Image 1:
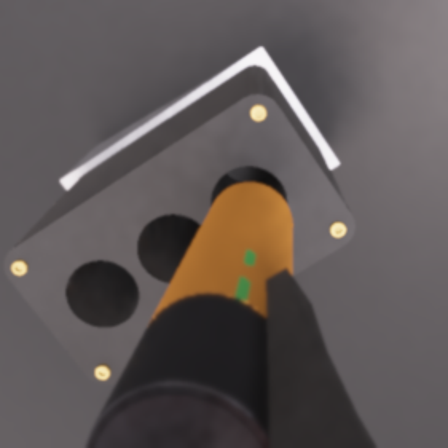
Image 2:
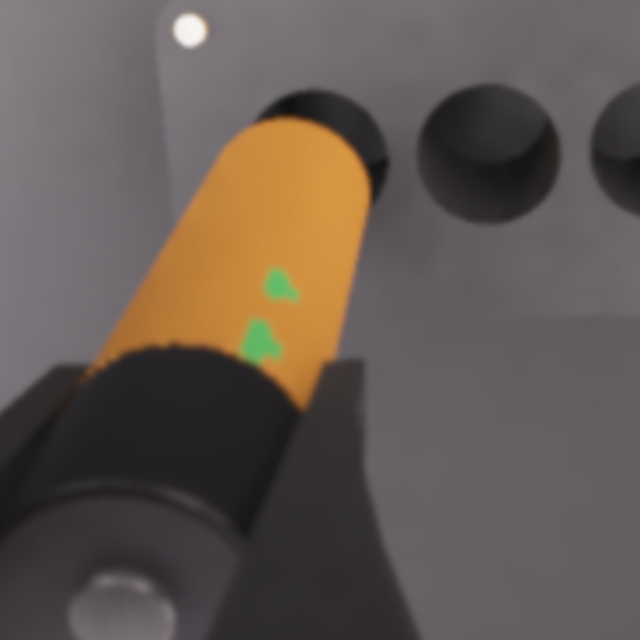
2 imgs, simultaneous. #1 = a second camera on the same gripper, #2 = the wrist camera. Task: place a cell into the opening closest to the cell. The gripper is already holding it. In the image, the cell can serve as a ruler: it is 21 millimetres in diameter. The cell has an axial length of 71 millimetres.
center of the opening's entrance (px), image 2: (316, 160)
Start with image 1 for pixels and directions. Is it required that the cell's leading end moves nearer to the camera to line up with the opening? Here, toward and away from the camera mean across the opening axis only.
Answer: no
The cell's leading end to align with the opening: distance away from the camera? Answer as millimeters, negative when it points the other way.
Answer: 1.2
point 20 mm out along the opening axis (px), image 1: (249, 240)
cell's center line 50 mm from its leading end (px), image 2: (197, 425)
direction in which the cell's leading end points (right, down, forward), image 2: [-0.01, -0.36, 0.93]
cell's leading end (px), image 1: (250, 223)
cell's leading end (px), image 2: (290, 191)
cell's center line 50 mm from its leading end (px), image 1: (216, 355)
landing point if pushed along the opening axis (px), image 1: (250, 198)
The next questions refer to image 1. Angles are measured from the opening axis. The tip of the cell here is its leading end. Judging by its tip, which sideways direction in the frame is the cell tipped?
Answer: Right
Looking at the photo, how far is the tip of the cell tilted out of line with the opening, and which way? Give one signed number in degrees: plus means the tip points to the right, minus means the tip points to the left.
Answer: 6°
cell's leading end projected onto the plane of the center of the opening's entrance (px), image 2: (309, 165)
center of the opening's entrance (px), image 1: (249, 202)
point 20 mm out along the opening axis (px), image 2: (289, 197)
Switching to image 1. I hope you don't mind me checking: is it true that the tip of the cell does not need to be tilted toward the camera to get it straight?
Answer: No
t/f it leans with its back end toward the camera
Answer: true
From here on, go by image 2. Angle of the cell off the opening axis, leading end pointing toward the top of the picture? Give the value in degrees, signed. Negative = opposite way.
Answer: 9
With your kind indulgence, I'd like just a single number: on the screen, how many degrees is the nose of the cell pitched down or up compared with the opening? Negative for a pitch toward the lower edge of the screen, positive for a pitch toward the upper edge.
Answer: +9°
